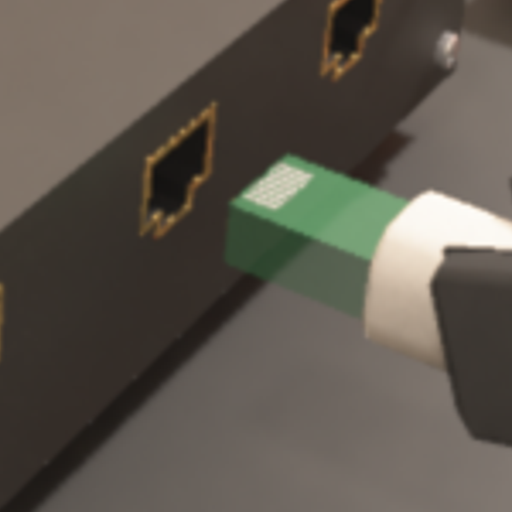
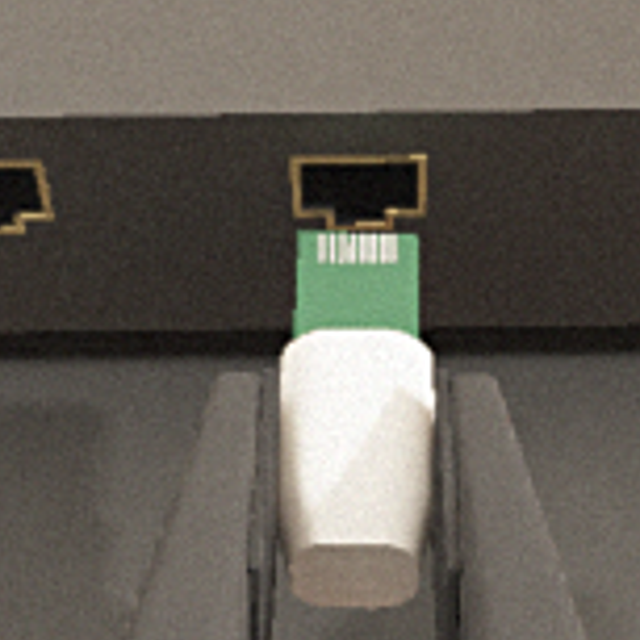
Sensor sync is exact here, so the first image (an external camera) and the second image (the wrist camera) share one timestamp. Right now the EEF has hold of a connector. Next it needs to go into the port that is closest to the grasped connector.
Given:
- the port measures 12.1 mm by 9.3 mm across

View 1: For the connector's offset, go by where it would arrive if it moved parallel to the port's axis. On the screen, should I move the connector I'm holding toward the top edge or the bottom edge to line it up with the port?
top

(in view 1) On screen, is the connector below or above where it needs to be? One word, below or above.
below

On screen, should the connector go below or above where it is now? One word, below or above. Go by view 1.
above
